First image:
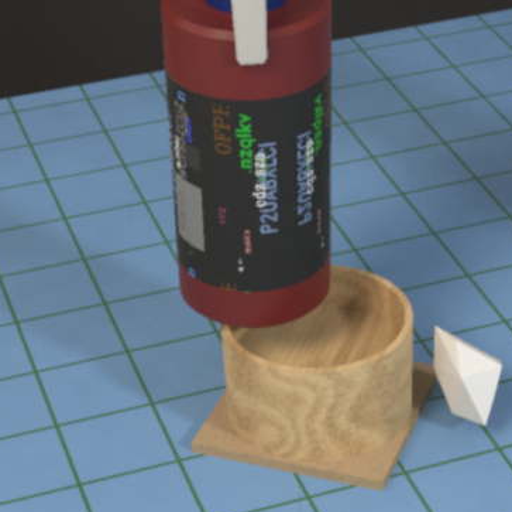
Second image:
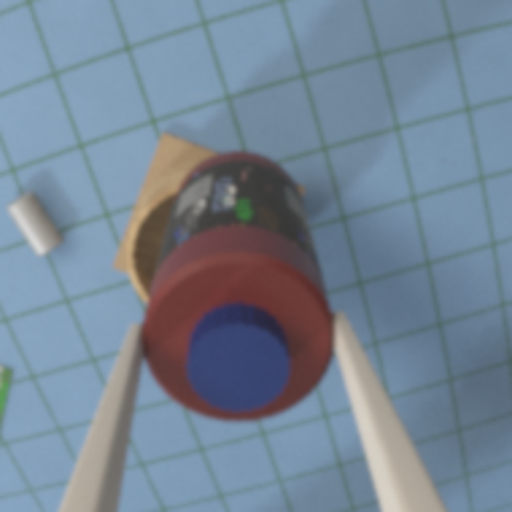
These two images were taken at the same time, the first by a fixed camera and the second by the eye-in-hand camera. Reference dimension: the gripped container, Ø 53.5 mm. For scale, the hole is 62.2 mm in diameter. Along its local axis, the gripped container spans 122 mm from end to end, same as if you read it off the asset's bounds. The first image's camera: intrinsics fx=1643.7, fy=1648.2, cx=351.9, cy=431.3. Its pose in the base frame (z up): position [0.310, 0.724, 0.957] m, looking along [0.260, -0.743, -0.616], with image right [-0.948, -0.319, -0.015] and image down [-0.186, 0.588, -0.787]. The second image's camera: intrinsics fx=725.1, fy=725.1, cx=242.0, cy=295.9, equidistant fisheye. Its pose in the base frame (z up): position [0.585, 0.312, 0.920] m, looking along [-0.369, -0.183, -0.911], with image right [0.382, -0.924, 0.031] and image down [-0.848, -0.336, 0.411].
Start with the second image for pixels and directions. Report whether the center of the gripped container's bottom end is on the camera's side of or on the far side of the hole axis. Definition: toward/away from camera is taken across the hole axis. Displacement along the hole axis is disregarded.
Camera's side
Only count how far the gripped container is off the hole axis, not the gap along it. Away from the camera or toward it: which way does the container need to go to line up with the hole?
away
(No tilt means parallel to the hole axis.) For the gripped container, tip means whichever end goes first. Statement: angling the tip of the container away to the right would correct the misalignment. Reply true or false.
false
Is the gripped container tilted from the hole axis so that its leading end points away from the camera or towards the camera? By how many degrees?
Towards, 1°
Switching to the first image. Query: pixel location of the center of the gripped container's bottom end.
[255, 287]
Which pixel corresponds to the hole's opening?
[316, 316]
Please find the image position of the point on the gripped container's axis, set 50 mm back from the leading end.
[251, 163]
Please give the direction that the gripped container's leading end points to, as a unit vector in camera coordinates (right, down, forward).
[-0.01, 0.77, 0.64]
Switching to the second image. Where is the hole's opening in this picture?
[205, 257]
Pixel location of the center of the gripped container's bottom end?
[238, 213]
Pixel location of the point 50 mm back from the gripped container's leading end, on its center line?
[238, 260]
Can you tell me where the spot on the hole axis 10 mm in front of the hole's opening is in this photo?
[205, 266]
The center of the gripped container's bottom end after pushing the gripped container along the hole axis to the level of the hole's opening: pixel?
[238, 210]
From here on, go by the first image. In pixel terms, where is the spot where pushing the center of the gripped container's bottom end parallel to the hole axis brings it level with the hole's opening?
[255, 297]
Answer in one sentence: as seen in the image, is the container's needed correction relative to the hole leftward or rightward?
Its needed correction is rightward.
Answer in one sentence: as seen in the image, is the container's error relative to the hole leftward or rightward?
Its error is leftward.
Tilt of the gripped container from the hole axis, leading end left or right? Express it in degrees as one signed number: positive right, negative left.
-1
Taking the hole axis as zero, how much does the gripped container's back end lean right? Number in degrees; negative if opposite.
+1
